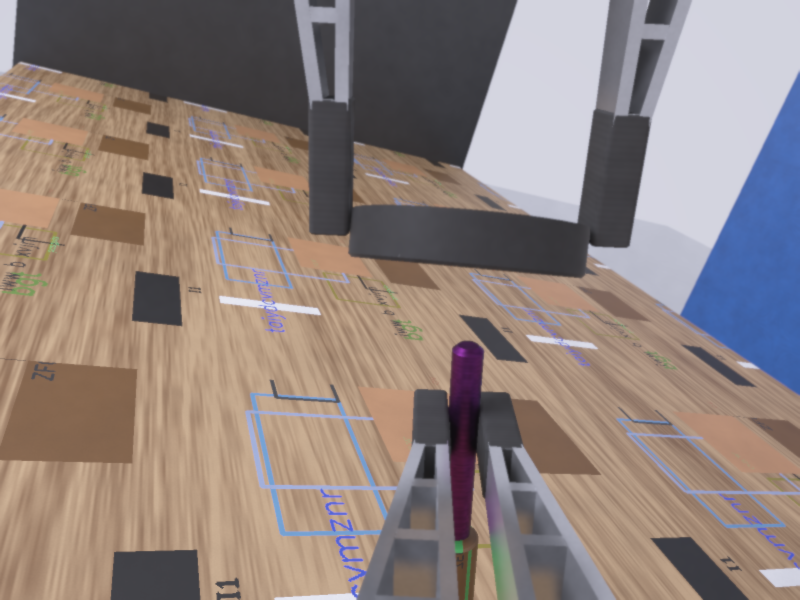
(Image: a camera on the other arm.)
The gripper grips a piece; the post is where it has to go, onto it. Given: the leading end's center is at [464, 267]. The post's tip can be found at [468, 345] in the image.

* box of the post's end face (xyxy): [457, 340, 479, 349]
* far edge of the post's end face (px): [468, 340]
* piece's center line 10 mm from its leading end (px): [468, 225]
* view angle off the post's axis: 64 deg
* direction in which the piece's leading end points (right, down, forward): [-0.09, 0.99, 0.06]
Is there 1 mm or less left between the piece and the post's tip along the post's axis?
no
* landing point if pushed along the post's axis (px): [459, 345]
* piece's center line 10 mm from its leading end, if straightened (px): [466, 226]
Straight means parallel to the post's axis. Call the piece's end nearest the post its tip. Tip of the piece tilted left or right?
Left
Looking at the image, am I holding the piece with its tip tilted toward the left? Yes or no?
Yes
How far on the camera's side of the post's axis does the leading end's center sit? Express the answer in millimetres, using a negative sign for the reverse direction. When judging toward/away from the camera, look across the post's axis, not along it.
+1
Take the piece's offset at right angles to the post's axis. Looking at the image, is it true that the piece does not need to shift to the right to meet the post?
No
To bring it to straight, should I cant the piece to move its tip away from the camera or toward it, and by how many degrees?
Tip away from the camera, 19°
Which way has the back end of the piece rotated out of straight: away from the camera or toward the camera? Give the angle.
Away from the camera, 19°
